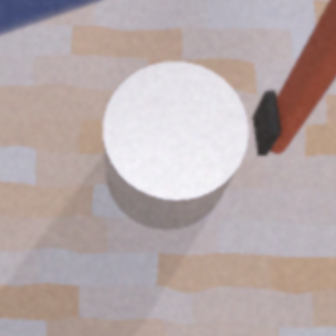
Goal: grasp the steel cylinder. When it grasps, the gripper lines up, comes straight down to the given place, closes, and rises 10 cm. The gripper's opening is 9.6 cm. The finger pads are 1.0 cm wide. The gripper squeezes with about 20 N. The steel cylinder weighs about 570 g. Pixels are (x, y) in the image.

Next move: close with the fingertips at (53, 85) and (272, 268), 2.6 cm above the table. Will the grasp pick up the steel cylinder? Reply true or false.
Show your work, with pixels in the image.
Way in: clear.
The fingers overlap it by 2.0 cm from their tips.
Width at the pads: 4.2 cm
Once gripped, the pads press on it about 15° from head-on.
Weight: about 570 g
Center of mass: (170, 151), 0.9 cm horizontally from the middle of where it's gripped
The pads can hold that.
Answer: true
